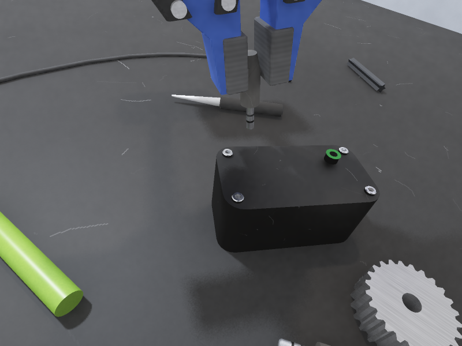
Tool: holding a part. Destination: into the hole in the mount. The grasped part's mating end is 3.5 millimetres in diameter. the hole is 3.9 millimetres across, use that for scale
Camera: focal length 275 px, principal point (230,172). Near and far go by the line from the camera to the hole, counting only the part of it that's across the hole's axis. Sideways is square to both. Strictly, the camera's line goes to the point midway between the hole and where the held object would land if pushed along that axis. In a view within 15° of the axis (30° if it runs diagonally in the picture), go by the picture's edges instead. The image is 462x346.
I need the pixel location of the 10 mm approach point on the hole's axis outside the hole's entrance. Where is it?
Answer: (341,137)
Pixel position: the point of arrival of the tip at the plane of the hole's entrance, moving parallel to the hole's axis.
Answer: (249,132)
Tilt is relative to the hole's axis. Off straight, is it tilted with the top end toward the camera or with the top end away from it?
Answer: Top toward
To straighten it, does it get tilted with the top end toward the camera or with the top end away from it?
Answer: Top away
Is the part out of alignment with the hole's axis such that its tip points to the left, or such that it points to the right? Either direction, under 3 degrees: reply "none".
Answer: Right
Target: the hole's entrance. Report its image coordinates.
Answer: (333,154)
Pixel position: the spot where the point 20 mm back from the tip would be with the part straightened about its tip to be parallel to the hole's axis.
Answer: (257,90)
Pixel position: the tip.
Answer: (250,128)
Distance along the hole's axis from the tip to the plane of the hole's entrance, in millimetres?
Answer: 2.7 mm
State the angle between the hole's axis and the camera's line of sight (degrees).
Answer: 55 degrees
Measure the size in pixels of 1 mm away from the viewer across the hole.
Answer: 1.2
